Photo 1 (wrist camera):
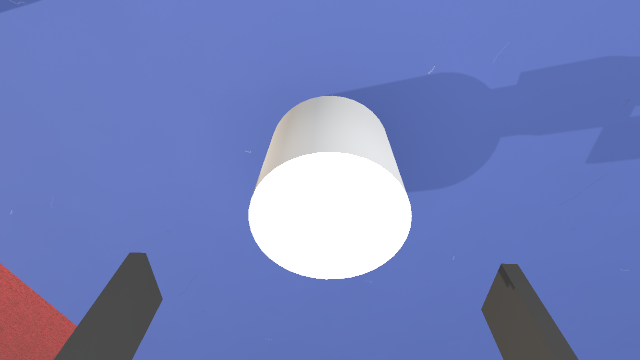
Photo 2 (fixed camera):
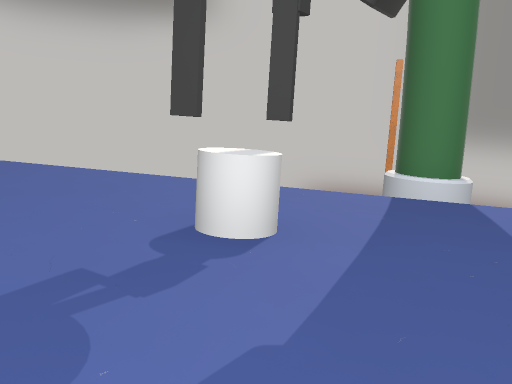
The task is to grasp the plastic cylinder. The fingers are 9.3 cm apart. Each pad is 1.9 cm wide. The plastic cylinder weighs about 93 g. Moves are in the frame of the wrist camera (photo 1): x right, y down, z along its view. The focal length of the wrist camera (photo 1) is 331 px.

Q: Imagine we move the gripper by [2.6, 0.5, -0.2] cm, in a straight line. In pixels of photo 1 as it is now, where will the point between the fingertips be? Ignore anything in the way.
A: [418, 303]

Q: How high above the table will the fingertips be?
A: 7.3 cm

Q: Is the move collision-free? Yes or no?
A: Yes

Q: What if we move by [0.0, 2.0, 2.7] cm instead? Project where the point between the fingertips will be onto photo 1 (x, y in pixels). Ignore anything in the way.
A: [321, 314]
